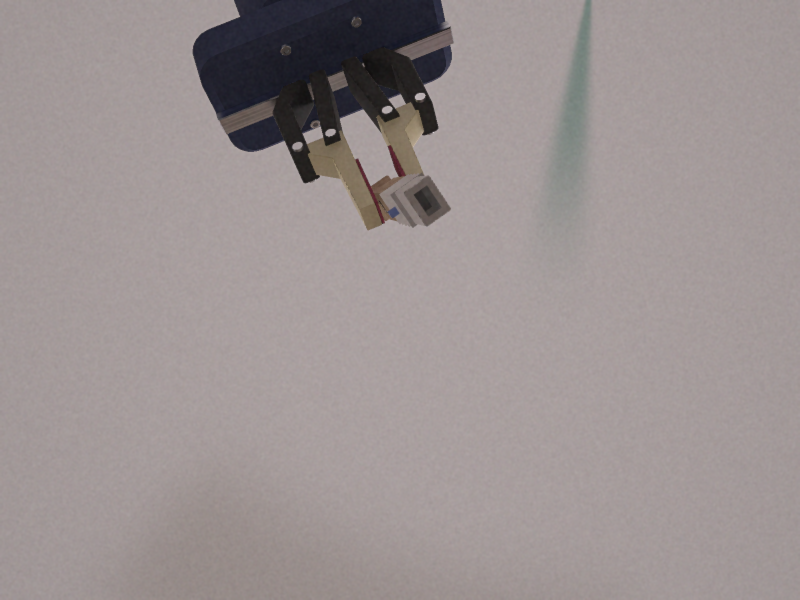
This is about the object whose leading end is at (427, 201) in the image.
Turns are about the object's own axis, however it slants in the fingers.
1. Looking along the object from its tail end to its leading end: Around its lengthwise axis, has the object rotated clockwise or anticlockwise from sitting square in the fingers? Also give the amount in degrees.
Clockwise, 12.5°
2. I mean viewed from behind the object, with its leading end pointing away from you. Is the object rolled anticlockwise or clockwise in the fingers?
Clockwise
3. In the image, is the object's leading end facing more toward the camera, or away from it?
Toward
